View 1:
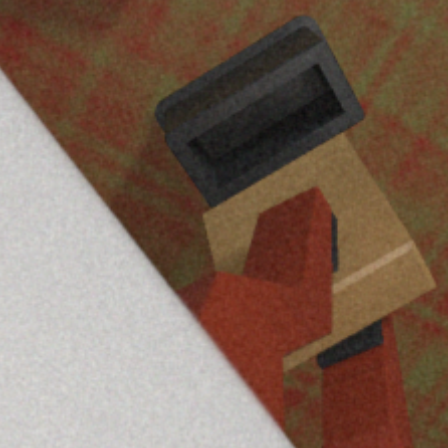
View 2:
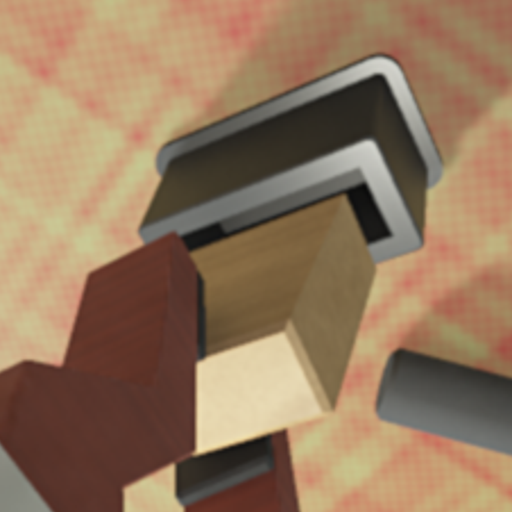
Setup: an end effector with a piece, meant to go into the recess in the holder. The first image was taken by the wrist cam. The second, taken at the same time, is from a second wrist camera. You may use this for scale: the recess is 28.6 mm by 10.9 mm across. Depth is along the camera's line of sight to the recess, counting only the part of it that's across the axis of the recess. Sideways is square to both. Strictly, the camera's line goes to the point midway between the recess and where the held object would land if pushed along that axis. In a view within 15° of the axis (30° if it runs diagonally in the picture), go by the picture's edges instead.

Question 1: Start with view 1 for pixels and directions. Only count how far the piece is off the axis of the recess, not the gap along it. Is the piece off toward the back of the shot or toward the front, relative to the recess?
Toward the back

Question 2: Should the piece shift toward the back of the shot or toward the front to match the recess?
Toward the front

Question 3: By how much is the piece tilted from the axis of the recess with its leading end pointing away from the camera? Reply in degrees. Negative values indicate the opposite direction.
-11

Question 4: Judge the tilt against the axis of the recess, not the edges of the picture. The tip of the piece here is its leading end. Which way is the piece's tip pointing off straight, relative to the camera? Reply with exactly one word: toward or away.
toward
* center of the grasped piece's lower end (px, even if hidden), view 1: (284, 191)
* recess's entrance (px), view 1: (267, 127)
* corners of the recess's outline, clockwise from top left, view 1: (186, 142), (318, 62), (345, 112), (218, 189)
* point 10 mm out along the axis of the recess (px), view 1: (273, 141)
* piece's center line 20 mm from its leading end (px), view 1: (312, 257)
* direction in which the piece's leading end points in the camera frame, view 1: [-0.26, -0.57, 0.78]
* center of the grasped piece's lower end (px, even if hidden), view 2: (253, 269)
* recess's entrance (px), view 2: (276, 238)
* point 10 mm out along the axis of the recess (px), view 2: (265, 280)
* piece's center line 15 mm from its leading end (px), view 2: (223, 323)
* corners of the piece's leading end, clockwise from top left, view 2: (144, 275), (342, 199), (369, 263), (173, 332)
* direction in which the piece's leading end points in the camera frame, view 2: [0.26, -0.44, 0.86]
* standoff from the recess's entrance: 18.0 mm
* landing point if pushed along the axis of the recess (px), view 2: (274, 194)
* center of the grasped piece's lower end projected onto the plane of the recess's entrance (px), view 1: (271, 161)

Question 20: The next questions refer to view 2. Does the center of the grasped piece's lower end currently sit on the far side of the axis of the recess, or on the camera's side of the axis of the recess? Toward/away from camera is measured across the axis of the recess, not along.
camera's side
